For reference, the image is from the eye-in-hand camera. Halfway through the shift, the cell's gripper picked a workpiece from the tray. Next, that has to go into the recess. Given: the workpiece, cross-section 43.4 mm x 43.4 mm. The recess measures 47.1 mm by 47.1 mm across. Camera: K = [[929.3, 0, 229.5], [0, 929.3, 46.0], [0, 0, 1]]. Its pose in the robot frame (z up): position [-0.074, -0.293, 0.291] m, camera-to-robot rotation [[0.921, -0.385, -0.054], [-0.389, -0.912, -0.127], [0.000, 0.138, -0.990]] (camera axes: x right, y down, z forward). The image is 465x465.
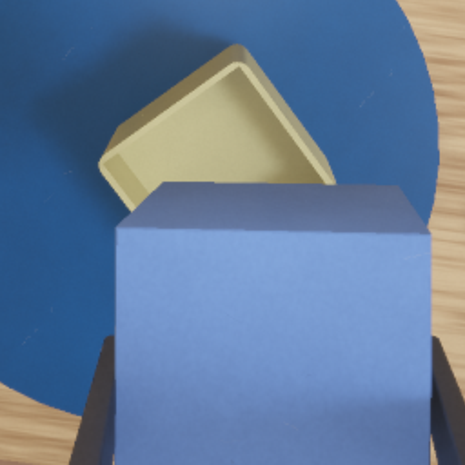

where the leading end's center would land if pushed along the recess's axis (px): (262, 171)
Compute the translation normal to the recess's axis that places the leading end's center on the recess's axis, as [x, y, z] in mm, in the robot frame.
[-12.0, 1.8, 0.0]
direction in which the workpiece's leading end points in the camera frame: [0.08, 0.00, 1.00]
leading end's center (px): (278, 300)
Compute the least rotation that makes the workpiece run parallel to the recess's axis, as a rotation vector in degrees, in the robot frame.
[9, 1, 0]
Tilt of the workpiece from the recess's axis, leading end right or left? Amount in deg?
right, 4°
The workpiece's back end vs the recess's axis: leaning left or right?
left
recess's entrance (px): (220, 181)
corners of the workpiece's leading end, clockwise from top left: (163, 181), (397, 184), (396, 421), (162, 412)
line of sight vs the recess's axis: 16°
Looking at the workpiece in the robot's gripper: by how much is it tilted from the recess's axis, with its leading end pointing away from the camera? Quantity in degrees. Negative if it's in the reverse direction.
+8
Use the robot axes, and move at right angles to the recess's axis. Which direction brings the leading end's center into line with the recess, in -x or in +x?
-x
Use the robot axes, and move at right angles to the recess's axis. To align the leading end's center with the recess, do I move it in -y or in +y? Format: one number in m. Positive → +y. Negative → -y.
+0.0018
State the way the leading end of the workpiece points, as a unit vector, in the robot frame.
[0.02, -0.16, -0.99]
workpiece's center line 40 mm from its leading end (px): (271, 376)
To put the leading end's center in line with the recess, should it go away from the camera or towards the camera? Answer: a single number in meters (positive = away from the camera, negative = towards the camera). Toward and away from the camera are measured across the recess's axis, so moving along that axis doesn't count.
+0.0025
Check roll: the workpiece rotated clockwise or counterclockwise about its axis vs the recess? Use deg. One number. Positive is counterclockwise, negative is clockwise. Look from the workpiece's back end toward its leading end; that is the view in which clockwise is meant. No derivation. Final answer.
-36
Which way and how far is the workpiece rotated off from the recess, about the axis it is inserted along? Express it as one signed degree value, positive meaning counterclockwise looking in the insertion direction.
-36°
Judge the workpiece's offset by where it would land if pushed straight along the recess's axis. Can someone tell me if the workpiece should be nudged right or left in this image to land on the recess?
It should be nudged left.
